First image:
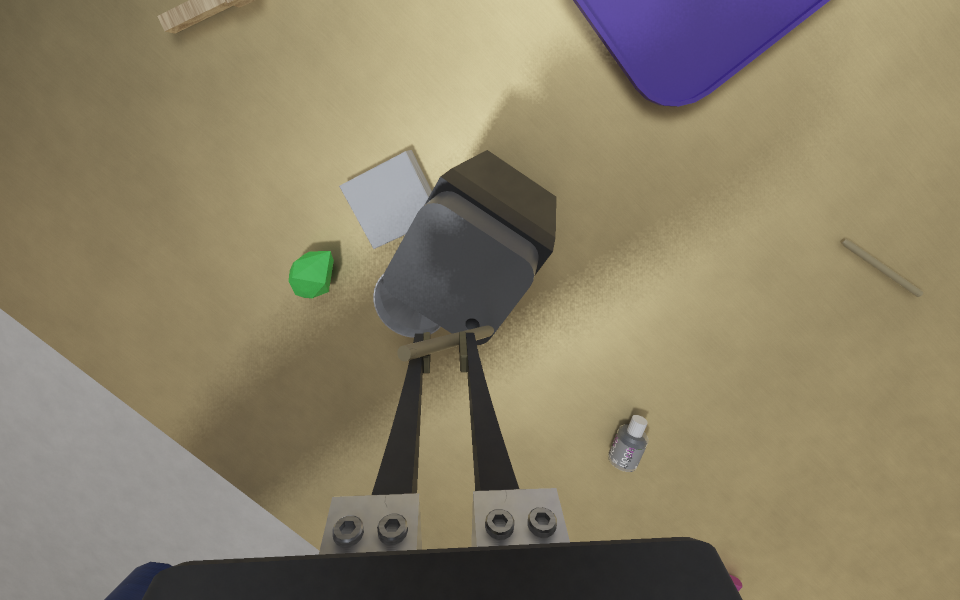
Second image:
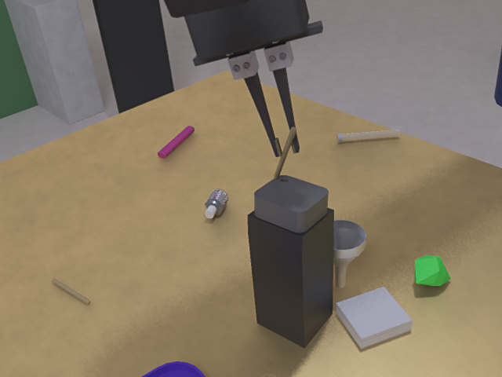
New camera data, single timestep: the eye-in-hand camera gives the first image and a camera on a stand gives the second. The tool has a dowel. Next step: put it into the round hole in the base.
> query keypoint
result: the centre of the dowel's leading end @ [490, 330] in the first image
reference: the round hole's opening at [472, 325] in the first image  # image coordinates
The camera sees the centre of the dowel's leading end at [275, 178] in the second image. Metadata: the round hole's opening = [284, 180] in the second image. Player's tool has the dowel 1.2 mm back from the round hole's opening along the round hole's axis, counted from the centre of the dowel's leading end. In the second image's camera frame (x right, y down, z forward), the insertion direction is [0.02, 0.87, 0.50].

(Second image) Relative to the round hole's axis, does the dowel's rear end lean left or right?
right
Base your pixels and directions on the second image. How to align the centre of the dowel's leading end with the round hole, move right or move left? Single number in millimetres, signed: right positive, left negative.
7.7
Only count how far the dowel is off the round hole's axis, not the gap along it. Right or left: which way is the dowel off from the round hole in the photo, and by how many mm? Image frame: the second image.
Left, 7.7 mm
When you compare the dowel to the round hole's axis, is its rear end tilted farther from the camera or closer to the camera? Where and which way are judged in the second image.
closer
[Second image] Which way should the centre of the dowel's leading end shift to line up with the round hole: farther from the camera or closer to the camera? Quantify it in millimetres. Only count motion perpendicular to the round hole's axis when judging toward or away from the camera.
closer, 1.3 mm
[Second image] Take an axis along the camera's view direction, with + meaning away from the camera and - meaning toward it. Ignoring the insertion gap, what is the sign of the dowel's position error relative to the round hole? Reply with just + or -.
+
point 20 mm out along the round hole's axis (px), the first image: [460, 350]
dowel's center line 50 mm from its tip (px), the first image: [425, 347]
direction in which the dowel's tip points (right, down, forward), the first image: [0.42, -0.05, 0.90]
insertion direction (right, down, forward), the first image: [0.20, -0.43, 0.88]
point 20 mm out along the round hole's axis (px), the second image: [284, 159]
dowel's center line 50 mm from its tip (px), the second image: [290, 139]
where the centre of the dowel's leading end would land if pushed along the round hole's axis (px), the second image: [275, 179]
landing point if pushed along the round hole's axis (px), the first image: [491, 328]
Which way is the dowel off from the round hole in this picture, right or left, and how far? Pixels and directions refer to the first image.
Right, 7.6 mm
